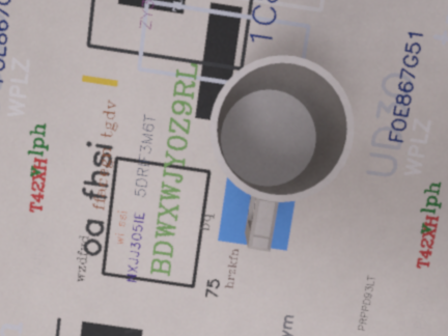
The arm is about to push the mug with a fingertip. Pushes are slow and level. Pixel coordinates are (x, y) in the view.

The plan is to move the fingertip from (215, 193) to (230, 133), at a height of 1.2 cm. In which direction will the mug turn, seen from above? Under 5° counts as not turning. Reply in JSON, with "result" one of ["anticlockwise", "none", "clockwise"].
{"result": "clockwise"}

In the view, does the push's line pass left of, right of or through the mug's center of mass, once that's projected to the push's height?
Left of it

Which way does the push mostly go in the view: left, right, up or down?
up
